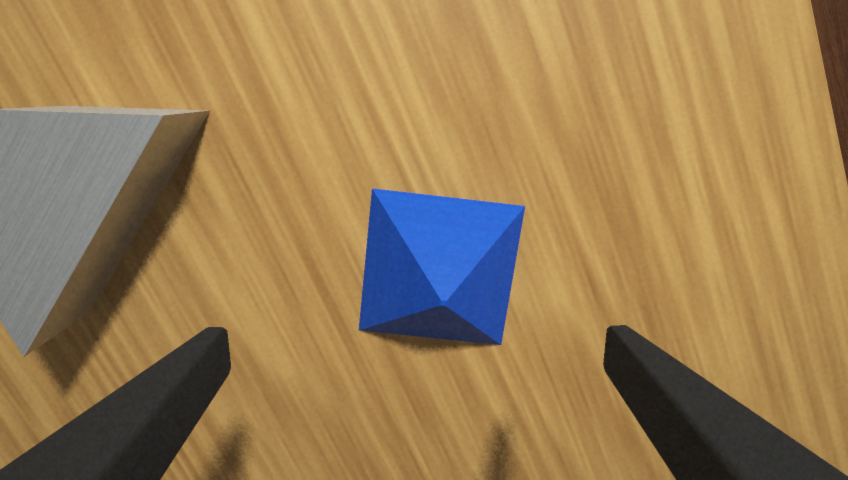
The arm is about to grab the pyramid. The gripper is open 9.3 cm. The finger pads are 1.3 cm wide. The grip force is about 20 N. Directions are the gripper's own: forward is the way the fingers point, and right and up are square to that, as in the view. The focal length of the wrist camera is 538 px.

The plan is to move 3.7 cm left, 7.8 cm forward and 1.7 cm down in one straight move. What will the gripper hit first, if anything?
The pyramid

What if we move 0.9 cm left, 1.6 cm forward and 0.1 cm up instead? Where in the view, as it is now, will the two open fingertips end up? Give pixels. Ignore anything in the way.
[214, 318] and [552, 316]

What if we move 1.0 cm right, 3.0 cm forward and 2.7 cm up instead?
[290, 214] and [613, 213]

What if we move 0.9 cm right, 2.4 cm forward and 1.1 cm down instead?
[291, 344] and [605, 343]

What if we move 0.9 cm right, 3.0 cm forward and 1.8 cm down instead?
[296, 357] and [596, 356]

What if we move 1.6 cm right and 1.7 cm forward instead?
[306, 320] and [639, 318]

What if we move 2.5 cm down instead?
[238, 434] and [596, 432]

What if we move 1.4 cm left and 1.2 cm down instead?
[180, 391] and [547, 389]

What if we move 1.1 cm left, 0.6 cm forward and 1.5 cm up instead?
[187, 281] and [559, 280]
